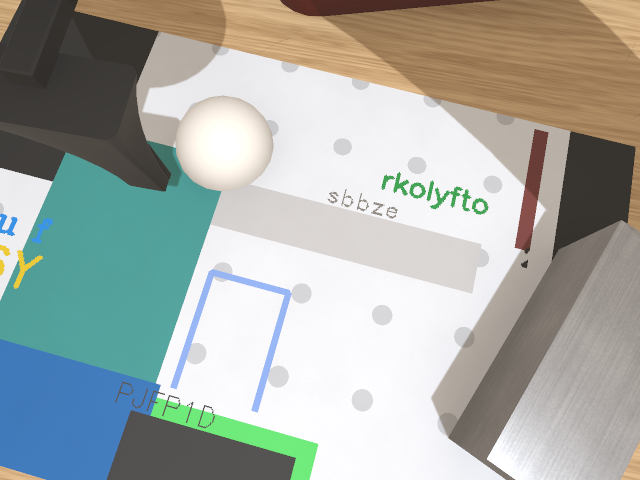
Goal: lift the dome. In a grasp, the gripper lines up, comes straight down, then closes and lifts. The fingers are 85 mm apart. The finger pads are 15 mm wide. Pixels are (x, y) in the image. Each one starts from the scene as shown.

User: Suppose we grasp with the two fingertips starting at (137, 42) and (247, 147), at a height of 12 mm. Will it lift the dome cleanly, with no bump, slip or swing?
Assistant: No.

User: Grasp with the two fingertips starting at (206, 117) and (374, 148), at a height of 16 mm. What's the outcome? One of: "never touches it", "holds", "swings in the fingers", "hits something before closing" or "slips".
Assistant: hits something before closing
